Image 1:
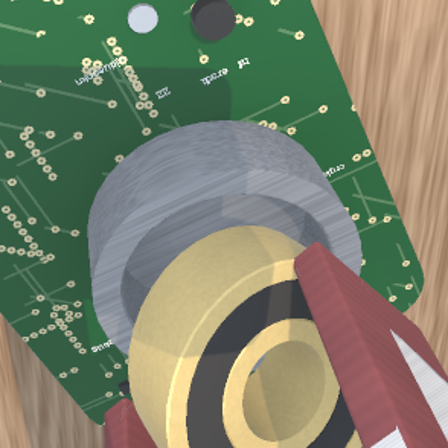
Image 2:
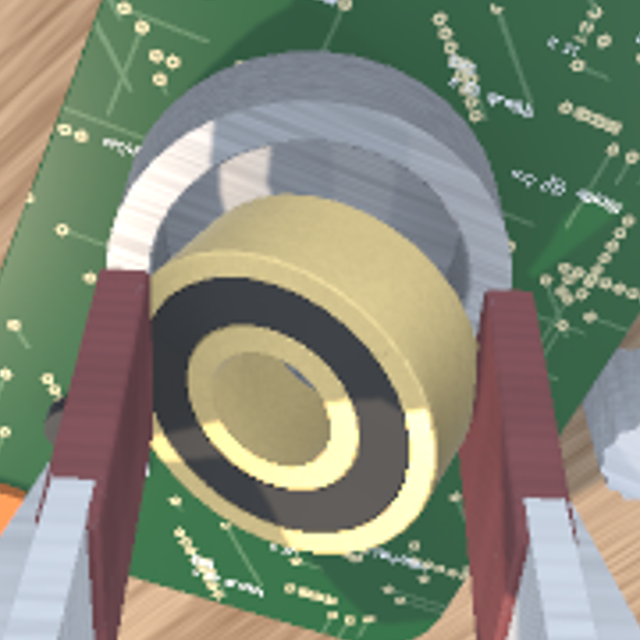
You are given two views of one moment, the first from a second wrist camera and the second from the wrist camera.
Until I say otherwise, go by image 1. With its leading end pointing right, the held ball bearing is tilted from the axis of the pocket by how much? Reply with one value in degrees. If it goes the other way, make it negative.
-21

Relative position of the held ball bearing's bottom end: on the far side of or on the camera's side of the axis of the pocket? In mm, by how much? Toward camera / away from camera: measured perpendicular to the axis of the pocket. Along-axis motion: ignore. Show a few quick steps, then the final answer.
Image 1: leading end at (234,341), pocket at (228,281)
Image 2: leading end at (326,343), pocket at (310,284)
Let g be the gap along the axis, d the offset away from image 1's camera, and s the offset to the right in image 1
s ≈ -2.3 mm
In image 1 it looks 8.9 mm out along the axis: 0.76 g + 0.65 d + 0.01 s = 8.9
In image 2 it looks 6.9 mm out along the axis: 0.55 g - 0.71 d - 0.43 s = 6.9
Solving: g = 11.3 mm, d = 0.5 mm
Final answer: far side, 0.5 mm

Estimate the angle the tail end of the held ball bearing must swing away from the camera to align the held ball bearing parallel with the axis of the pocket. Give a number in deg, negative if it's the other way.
15

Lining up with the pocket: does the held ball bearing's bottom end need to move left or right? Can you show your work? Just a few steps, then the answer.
Leading end at (234,341), pocket at (228,281)
Gap along the axis ≈ 11.4 mm
Pushed straight in, it lands at (217,286)
Its miss has a component of 12.1 px left
Scale that way ≈ 5.37 px/mm
Offset = 12.1 / 5.37 = 2.3 mm
Final answer: right
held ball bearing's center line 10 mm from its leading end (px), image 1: (269,375)
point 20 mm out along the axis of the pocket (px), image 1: (262,383)
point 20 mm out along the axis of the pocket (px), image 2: (306,382)
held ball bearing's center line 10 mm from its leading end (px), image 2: (286,390)
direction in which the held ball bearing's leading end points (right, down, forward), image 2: [0.41, -0.41, 0.82]
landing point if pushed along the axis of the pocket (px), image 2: (327,290)

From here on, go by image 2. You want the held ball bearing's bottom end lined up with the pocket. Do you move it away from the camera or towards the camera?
towards

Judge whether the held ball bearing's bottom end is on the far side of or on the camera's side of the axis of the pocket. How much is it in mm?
far side, 0.9 mm
